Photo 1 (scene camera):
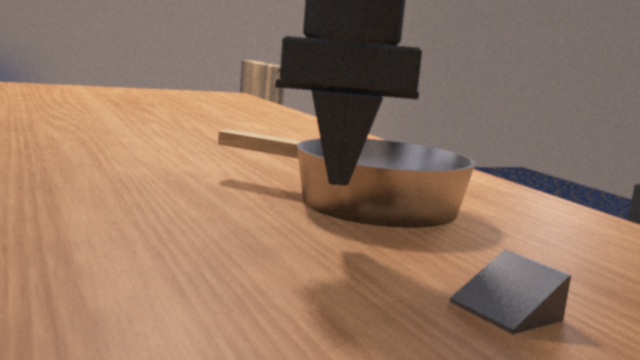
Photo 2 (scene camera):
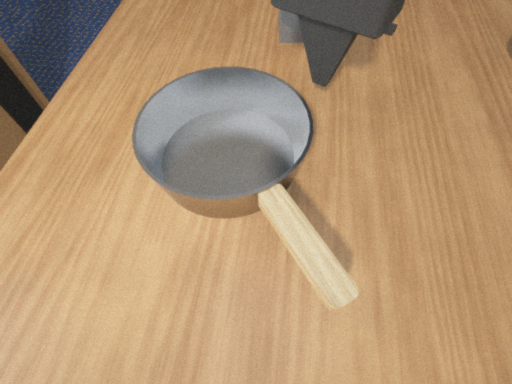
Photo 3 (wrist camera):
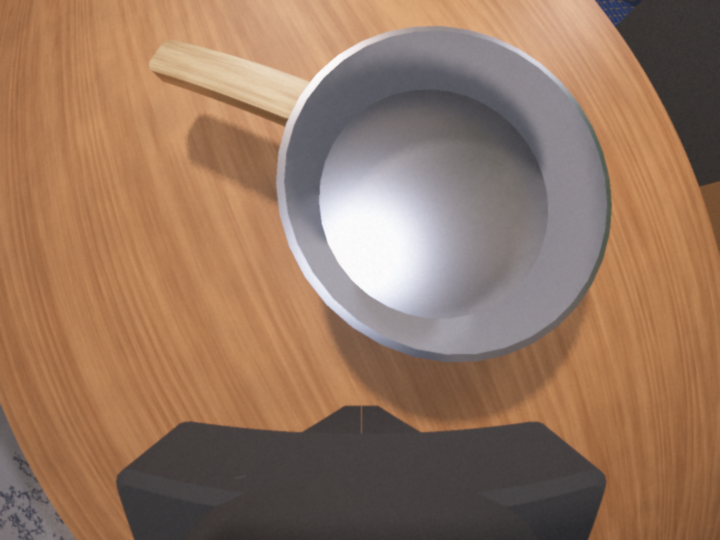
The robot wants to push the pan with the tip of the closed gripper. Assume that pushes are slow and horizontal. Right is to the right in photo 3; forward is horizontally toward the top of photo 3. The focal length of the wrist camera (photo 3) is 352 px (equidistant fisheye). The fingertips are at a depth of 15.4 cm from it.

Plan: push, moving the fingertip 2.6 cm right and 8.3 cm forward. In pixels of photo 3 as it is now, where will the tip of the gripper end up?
(419, 233)

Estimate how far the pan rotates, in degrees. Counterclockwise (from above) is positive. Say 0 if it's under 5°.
0
